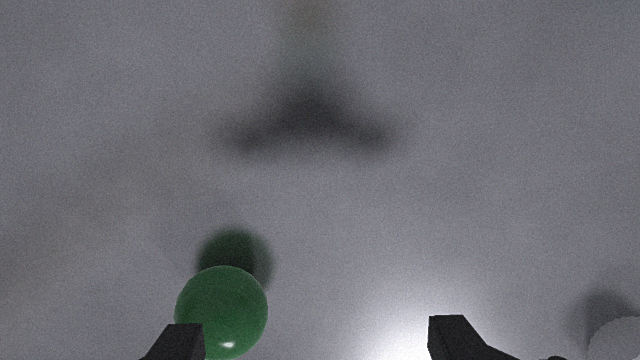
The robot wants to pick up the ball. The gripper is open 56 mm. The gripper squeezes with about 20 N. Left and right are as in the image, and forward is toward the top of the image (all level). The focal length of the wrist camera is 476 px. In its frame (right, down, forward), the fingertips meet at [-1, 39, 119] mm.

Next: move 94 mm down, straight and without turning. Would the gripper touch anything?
Yes

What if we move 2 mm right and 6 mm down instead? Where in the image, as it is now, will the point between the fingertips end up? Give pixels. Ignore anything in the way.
[322, 322]
